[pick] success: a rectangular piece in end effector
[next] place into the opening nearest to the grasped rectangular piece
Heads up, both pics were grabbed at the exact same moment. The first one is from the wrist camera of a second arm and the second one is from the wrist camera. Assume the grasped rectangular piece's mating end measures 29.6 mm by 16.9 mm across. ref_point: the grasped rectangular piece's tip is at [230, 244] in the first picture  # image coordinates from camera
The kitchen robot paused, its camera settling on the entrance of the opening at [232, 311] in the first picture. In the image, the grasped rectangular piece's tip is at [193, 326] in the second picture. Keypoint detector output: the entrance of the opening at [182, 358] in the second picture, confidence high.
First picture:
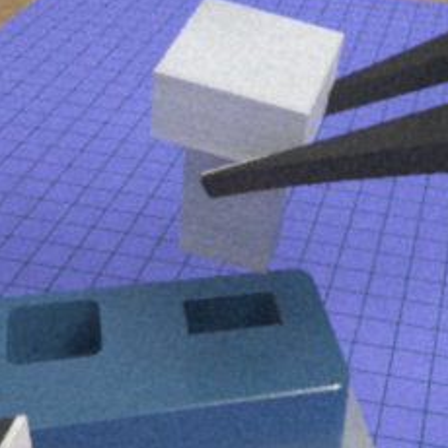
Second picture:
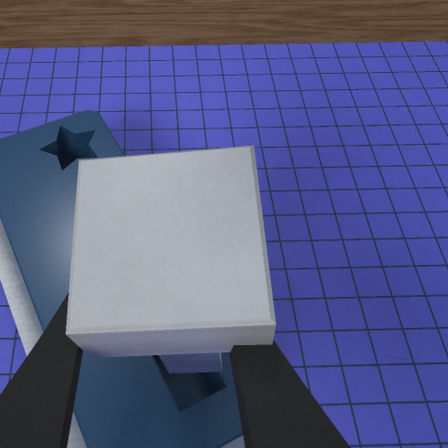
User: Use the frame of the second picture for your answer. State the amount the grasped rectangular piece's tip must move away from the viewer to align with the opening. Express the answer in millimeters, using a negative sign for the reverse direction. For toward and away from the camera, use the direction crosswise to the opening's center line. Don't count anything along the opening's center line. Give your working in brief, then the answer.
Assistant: The second picture: leading end at [193, 326], opening at [182, 358]
The first picture: leading end at [230, 244], opening at [232, 311]
Let g be the gap along the axis, d the offset away from the second picture's camera, and s the offset to the right in the second picture
s ≈ 2.4 mm
In the second picture it looks 10.5 mm out along the axis: 0.34 g + 0.94 d - 0.02 s = 10.5
In the first picture it looks 21.8 mm out along the axis: 0.77 g + 0.28 d + 0.57 s = 21.8
Solving: g = 25.9 mm, d = 1.9 mm
So: -1.9
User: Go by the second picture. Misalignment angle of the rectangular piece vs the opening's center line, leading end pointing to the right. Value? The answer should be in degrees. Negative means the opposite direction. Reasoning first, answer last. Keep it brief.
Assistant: Leading end at [193, 326]
50 mm back along its center line: [178, 273]
If it were straight, that would be at [204, 248]
The difference has a component of 22.4 px to the left
At about 3.9 px/mm, that's 22.4 / 3.9 = 5.7 mm
Its top leans asin(5.7 / 50) = 7° that way, so its leading end points to the right
So: 7
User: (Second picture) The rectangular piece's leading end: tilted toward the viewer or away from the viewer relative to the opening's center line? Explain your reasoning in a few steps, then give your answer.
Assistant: Leading end at [193, 326]
50 mm back along its center line: [178, 273]
If it were straight, that would be at [204, 248]
The difference has a component of 26.2 px toward the viewer
At about 3.4 px/mm, that's 26.2 / 3.4 = 7.7 mm
Its top leans asin(7.7 / 50) = 9° that way, so its leading end points away from the viewer
So: Away
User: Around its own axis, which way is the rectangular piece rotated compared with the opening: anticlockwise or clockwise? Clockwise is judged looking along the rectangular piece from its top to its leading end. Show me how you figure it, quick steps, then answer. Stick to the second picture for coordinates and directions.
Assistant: Across its leading end, its midline runs from [168, 327] to [219, 325]
Matched to the opening, that would run from [171, 338] to [215, 314]
So it's rolled about 26° clockwise
So: Clockwise
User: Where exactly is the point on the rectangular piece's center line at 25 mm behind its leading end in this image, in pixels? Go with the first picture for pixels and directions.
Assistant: [237, 188]
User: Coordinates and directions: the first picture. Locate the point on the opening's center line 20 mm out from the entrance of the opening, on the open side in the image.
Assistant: [232, 264]
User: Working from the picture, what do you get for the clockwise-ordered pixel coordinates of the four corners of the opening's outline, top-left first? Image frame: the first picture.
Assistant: [182, 299], [271, 289], [282, 322], [189, 333]
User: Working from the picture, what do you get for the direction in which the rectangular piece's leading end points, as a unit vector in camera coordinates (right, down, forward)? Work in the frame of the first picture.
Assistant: [-0.18, 0.69, 0.70]
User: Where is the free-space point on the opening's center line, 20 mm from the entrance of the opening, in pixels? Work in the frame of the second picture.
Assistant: [185, 337]
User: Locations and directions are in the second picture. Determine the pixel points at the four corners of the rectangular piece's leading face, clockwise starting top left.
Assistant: [167, 284], [216, 282], [222, 371], [169, 373]
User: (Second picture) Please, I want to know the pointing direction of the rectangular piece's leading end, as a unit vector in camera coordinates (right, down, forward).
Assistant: [0.14, 0.51, 0.85]
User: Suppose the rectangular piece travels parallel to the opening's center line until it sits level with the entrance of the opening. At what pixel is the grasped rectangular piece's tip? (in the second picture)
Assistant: [189, 354]
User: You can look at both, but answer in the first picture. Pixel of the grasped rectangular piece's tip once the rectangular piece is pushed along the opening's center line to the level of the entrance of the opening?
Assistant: [230, 305]
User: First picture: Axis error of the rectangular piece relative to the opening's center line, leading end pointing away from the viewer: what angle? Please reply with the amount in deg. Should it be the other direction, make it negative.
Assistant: 10
